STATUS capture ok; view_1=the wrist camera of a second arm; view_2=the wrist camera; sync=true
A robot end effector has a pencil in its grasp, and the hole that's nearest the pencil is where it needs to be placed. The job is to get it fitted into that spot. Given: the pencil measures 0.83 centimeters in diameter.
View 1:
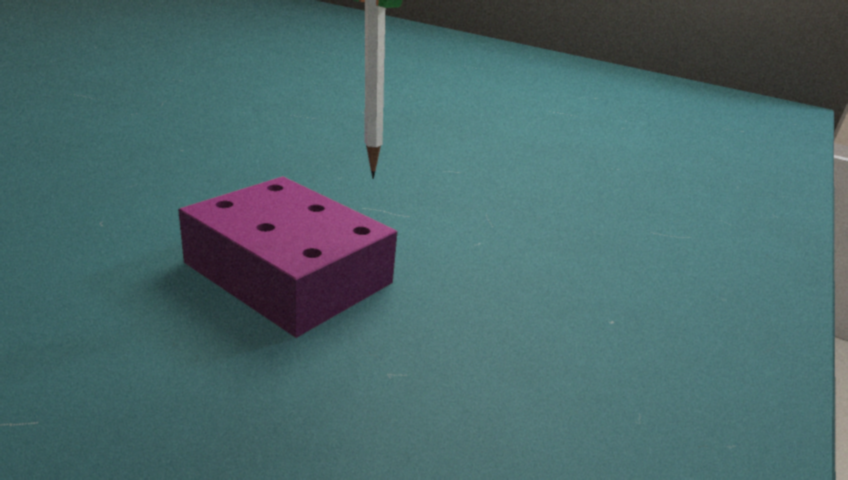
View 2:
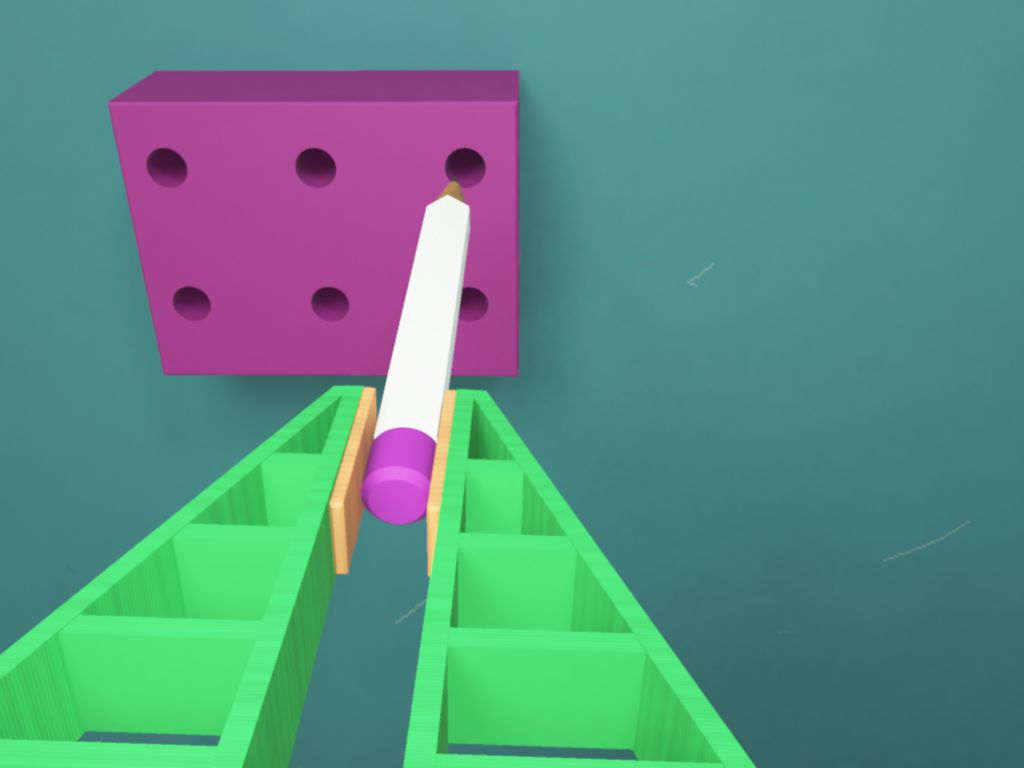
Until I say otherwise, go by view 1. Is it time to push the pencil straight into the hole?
Not yet. Swing the pencil's tail end 3° right and 3° to the far side, pivoting on its leading end. Shift the pencil 3.8 mm left and 4.5 mm to the near side. Then guide it straight in.
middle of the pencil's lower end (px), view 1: [373, 178]
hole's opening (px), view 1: [361, 230]
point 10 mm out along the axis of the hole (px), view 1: [362, 212]
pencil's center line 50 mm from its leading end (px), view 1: [374, 73]
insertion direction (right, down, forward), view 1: [-0.10, 0.87, 0.48]
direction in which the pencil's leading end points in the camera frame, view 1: [-0.06, 0.85, 0.53]
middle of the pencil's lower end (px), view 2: [455, 178]
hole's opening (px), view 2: [465, 168]
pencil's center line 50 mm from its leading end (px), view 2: [431, 310]
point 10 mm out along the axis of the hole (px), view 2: [462, 182]
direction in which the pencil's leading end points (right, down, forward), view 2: [0.02, -0.55, 0.83]
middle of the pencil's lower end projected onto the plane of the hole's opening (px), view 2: [463, 140]
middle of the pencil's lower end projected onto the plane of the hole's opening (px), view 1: [369, 226]
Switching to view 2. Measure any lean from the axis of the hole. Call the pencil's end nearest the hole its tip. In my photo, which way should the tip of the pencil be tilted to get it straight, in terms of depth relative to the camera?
Away from the camera
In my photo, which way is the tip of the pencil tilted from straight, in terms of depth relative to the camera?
Toward the camera
